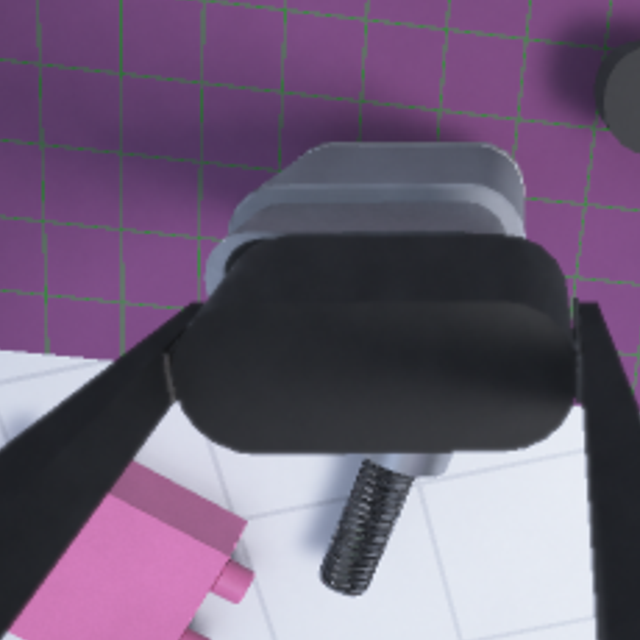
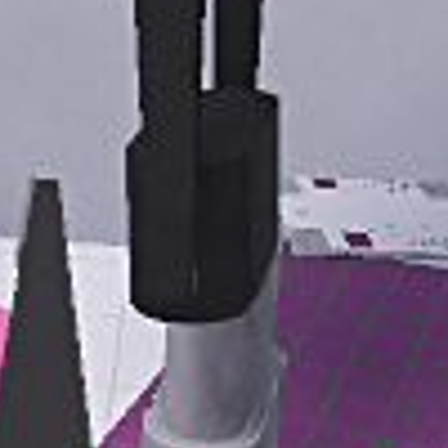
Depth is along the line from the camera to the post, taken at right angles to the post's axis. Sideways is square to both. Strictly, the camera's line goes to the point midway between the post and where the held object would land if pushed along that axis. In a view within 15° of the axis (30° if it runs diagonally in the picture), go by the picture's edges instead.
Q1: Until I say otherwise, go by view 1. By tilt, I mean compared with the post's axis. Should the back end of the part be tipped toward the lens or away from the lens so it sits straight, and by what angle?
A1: Toward the lens, 5°

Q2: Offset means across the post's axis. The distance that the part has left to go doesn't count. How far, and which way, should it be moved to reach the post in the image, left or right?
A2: 6.4 mm left

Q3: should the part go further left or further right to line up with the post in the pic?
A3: further left

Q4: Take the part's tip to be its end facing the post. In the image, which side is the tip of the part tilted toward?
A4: Left
